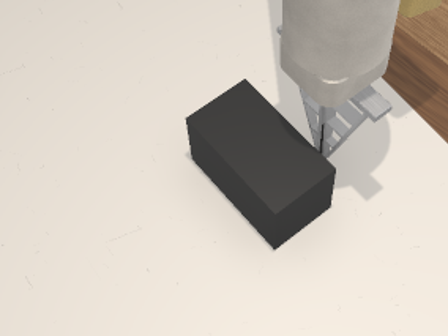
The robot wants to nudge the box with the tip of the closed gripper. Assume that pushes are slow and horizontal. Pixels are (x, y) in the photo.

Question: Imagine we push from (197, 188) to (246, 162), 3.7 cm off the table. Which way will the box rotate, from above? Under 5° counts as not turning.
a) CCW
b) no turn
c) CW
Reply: b
